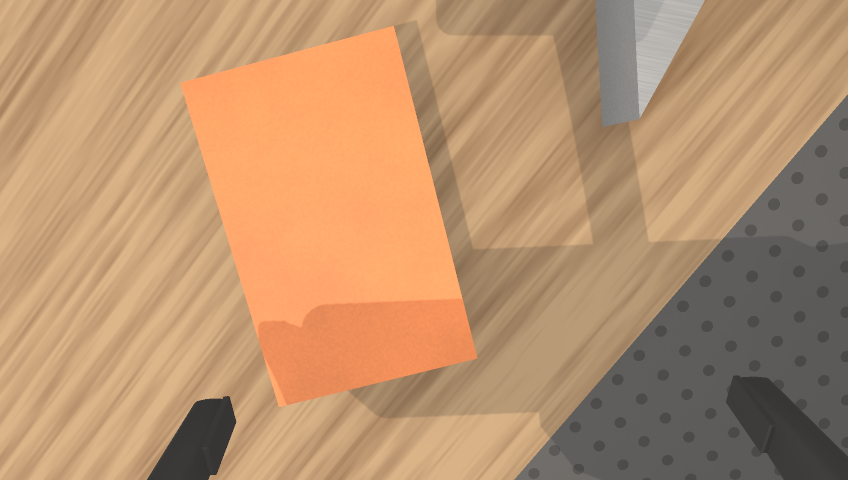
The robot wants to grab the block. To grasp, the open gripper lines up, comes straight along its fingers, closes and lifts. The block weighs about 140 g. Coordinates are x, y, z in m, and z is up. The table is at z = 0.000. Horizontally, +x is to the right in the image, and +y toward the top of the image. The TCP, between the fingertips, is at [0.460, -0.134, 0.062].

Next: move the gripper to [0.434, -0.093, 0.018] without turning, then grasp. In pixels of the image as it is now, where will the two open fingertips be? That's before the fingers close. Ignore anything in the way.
[189, 202] and [563, 186]

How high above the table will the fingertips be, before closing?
0.018 m

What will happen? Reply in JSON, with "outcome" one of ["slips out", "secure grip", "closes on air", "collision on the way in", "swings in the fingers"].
{"outcome": "secure grip"}

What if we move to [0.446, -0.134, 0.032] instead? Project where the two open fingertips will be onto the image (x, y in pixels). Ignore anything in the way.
[219, 360] and [614, 343]

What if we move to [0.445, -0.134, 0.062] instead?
[165, 408] and [660, 388]

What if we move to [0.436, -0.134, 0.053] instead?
[146, 391] and [605, 372]
